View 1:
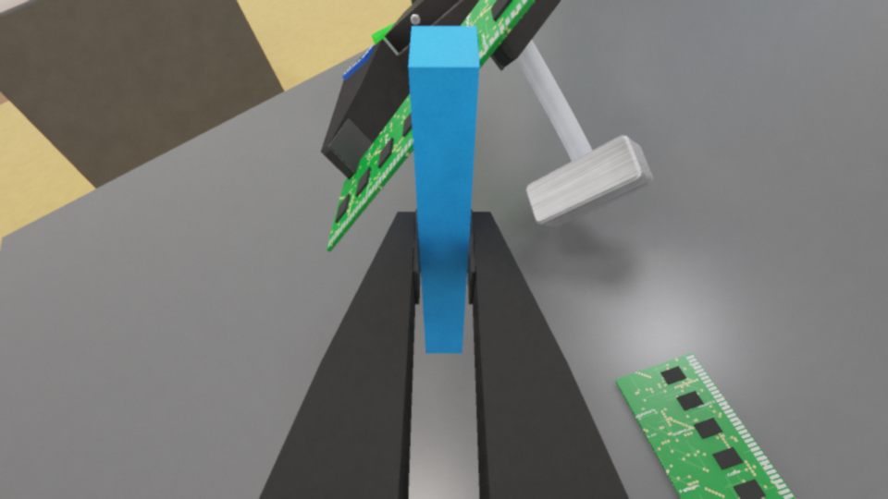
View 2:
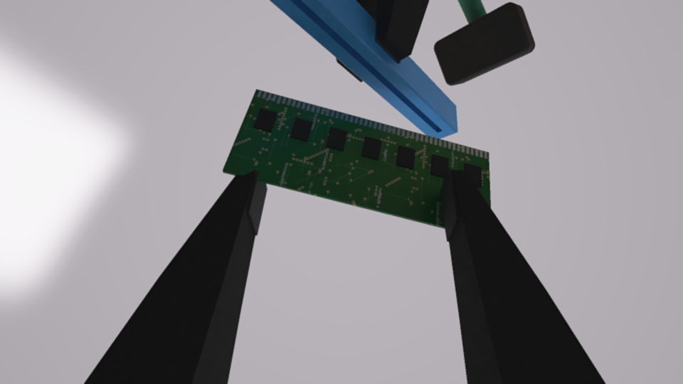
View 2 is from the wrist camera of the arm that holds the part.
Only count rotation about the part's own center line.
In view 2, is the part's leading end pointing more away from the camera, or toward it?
away
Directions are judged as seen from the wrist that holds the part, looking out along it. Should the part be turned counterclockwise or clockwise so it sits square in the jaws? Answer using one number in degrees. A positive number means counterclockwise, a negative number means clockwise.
12
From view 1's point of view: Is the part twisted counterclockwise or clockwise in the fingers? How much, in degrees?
counterclockwise, 12°
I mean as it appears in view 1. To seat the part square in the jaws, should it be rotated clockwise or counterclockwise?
clockwise
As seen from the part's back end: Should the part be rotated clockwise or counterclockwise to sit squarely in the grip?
counterclockwise
